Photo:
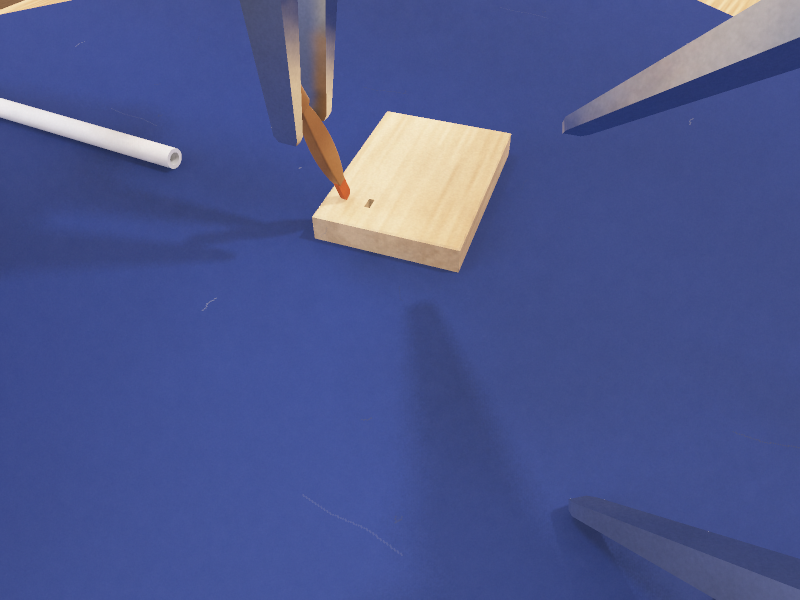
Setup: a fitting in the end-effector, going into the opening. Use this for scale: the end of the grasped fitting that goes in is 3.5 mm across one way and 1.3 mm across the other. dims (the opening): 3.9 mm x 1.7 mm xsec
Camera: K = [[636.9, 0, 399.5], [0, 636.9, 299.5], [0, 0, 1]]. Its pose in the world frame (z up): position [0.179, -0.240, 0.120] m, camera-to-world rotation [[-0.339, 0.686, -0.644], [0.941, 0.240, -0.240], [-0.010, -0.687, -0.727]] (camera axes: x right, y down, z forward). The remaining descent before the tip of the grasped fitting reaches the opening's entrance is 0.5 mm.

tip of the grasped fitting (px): x=347, y=197
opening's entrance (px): x=369, y=203
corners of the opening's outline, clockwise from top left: x=369, y=198, x=374, y=199, x=369, y=207, x=364, y=206
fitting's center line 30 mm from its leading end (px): x=308, y=120
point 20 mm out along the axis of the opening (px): x=365, y=141
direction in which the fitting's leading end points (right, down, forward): [0.24, 0.49, 0.84]
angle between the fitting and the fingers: 23°
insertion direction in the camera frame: [0.01, 0.69, 0.73]
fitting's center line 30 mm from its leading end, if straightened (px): x=338, y=100
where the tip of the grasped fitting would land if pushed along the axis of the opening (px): x=347, y=198
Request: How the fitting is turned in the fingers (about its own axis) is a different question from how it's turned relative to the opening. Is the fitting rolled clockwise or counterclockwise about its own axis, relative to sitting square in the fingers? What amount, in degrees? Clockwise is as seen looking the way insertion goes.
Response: Can't tell exactly from this view: somewhere between 7° clockwise and 23° counterclockwise. A closer look or another angle would help.
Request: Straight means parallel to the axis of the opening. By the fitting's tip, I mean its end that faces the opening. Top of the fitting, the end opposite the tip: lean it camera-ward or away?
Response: Away
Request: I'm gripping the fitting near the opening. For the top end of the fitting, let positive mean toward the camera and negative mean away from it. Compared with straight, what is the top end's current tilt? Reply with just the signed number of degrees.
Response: 12
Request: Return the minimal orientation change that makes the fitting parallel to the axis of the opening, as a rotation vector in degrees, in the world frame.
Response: [-8, -17, 0]
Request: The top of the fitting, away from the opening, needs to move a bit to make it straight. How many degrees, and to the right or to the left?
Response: 15° to the right
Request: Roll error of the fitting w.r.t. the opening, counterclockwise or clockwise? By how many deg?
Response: Can't tell exactly from this view: probably between 10° clockwise and 20° counterclockwise. A closer look or another angle would help.
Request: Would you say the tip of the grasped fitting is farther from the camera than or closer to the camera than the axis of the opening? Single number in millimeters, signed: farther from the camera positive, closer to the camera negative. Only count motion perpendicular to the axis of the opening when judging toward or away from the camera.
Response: +2.9
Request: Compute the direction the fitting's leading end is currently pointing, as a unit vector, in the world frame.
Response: [-0.29, 0.15, -0.95]
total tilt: 19°
